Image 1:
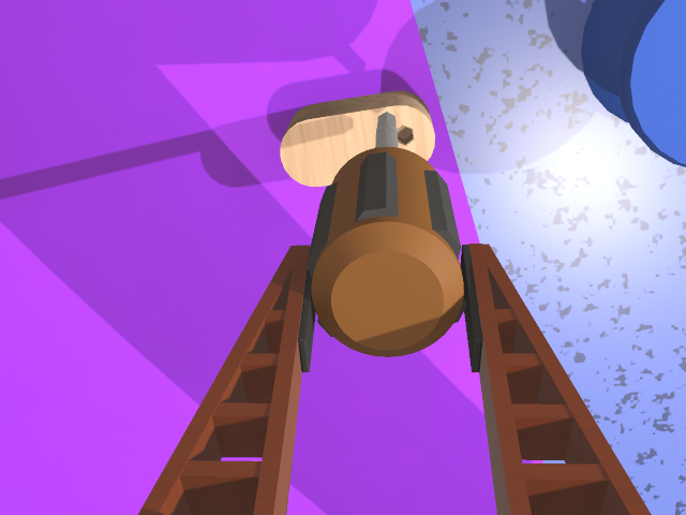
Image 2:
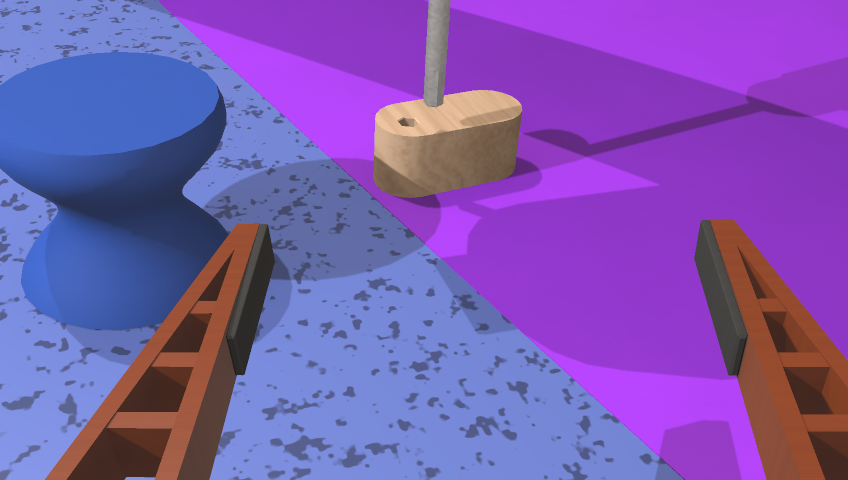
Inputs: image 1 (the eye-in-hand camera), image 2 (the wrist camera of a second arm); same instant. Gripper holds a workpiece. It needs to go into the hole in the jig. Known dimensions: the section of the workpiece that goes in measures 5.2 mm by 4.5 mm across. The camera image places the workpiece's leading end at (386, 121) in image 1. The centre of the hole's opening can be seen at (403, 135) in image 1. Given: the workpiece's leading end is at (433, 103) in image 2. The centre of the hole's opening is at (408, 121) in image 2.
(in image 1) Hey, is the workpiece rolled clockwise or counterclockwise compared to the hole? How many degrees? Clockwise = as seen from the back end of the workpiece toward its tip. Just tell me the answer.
8° clockwise
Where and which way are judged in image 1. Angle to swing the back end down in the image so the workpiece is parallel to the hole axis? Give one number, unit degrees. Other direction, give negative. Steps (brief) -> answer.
Tip at (386, 121)
50 mm back along its center line: (386, 188)
If it were straight, that would be at (387, 184)
The difference has a component of 3.5 px down in the image
At about 4.94 px/mm, that's 3.5 / 4.94 = 0.7 mm
Its back end leans asin(0.7 / 50) = 1° that way, so its tip points up in the image
So: -1
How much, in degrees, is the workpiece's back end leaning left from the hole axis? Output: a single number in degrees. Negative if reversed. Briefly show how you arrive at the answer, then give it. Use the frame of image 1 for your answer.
Tip at (386, 121)
50 mm back along its center line: (386, 188)
If it were straight, that would be at (387, 184)
The difference has a component of 0.4 px left
At about 5.19 px/mm, that's 0.4 / 5.19 = 0.1 mm
Its back end leans asin(0.1 / 50) = 0° that way
So: 0
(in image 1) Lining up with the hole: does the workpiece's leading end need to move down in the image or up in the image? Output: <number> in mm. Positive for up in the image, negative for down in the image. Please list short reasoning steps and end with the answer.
Tip at (386, 121), hole at (403, 135)
Gap along the axis ≈ 7.8 mm
Pushed straight in, it lands at (386, 113)
Its miss has a component of 21.5 px up in the image
Scale that way ≈ 3.75 px/mm
Offset = 21.5 / 3.75 = 5.7 mm
So: -5.7
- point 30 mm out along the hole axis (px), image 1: (406, 169)
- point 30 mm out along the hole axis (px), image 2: (413, 12)
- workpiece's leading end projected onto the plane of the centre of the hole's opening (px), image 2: (431, 130)
